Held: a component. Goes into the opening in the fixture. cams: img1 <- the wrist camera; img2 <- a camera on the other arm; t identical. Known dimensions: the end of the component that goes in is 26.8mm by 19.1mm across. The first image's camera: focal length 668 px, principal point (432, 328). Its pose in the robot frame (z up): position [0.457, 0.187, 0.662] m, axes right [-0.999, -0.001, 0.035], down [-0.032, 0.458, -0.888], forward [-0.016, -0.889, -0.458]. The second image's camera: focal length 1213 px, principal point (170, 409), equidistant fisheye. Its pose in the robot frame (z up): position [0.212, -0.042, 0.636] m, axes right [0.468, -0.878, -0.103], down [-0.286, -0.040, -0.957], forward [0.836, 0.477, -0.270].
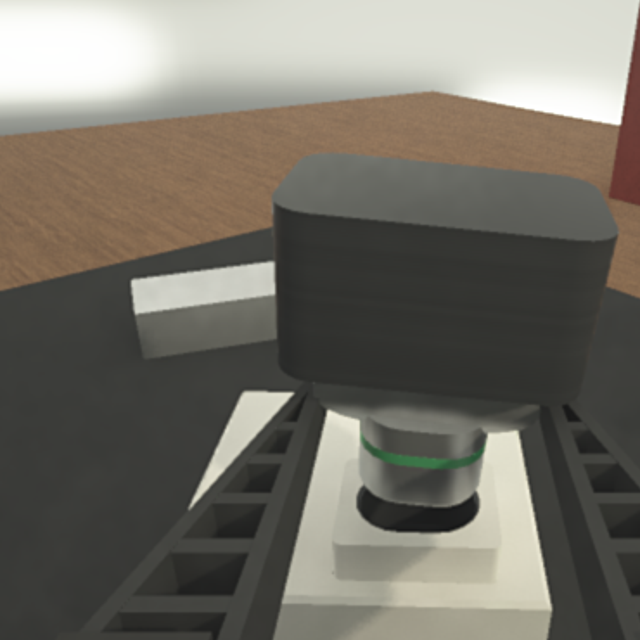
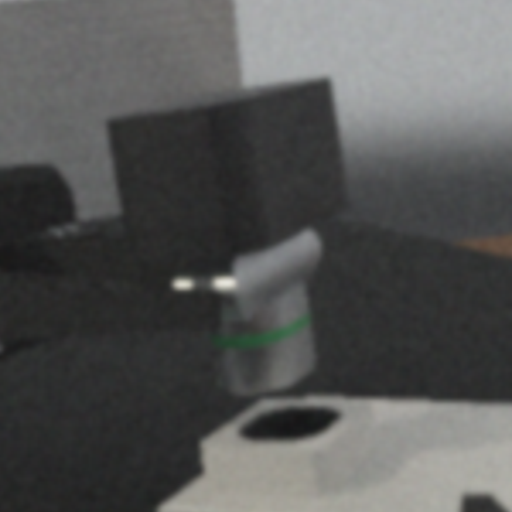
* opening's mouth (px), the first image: (418, 499)
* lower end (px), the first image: (419, 474)
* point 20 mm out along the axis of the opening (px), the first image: (420, 429)
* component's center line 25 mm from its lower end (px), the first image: (428, 381)
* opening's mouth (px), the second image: (290, 423)
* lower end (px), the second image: (268, 375)
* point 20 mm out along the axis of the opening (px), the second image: (283, 338)
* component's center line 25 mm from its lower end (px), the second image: (251, 270)
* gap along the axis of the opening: 11.1 mm
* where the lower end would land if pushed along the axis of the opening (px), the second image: (272, 422)
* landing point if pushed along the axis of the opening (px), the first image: (418, 513)
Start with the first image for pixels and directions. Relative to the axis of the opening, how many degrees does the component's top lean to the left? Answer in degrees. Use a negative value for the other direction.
-2.9
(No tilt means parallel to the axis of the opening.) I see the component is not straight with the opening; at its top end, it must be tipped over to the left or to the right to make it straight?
It must be tipped to the left.
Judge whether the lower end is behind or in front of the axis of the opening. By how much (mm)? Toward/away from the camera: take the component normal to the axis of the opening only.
4.5 mm in front
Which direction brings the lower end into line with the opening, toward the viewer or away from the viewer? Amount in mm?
4.5 mm away
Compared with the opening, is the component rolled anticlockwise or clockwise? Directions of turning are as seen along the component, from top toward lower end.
clockwise
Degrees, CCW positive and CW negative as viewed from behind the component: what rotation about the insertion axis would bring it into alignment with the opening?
2.9°
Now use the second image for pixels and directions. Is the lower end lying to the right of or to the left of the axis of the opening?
left
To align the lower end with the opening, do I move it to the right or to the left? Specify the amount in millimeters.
4.1 mm right
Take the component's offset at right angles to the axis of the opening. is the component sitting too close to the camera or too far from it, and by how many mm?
too far from the camera, 1.8 mm
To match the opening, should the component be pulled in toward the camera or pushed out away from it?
Pulled in
